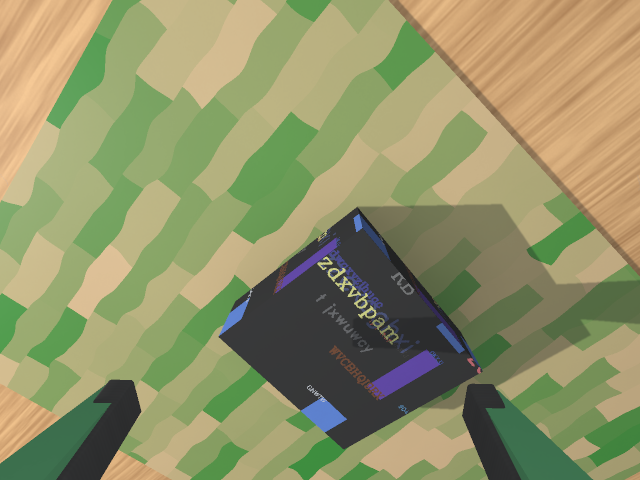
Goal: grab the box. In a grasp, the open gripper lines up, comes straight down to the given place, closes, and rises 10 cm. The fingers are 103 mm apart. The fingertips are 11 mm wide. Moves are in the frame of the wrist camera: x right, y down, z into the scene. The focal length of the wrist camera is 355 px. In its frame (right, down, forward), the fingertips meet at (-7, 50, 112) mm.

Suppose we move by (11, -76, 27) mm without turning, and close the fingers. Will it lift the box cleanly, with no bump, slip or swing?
No.

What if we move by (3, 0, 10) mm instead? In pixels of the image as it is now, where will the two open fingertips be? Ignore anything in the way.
(161, 383) and (461, 387)

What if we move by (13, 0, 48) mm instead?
(221, 349) and (450, 351)
